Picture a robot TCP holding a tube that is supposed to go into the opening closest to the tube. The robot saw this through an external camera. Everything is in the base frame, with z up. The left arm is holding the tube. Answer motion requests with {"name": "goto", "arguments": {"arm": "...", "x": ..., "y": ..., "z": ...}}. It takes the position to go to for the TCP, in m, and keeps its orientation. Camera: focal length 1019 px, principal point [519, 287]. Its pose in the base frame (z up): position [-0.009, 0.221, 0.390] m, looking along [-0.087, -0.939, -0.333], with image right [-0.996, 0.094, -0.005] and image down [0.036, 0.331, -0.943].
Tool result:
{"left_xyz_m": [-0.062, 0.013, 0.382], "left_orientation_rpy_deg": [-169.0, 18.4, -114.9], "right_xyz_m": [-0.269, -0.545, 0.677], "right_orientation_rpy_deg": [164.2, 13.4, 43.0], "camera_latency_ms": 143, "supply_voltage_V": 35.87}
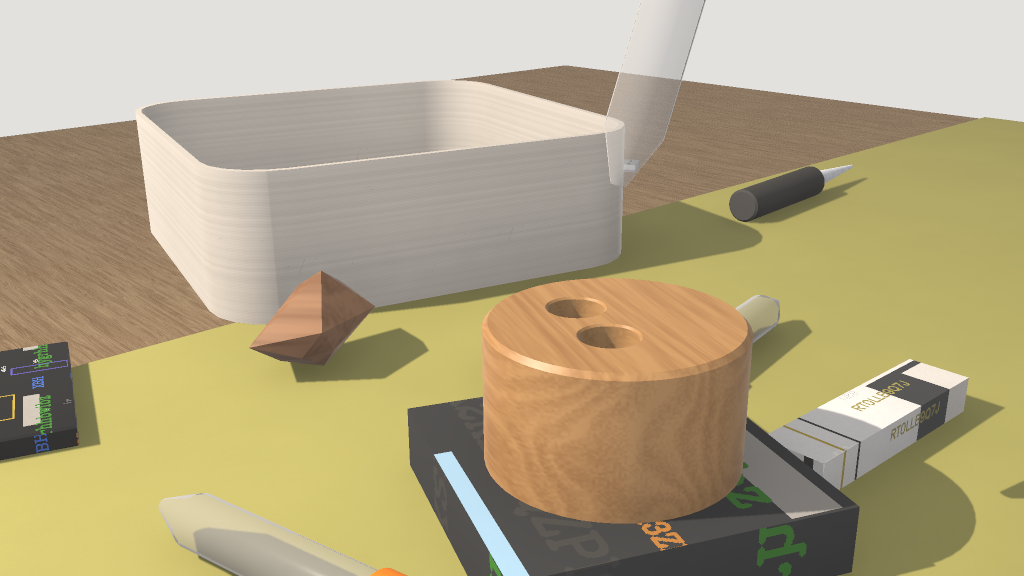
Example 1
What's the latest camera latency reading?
143 ms
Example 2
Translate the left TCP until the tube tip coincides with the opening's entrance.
{"name": "goto", "arguments": {"arm": "left", "x": -0.061, "y": 0.016, "z": 0.350}}
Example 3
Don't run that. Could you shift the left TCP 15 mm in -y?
{"name": "goto", "arguments": {"arm": "left", "x": -0.062, "y": -0.002, "z": 0.382}}
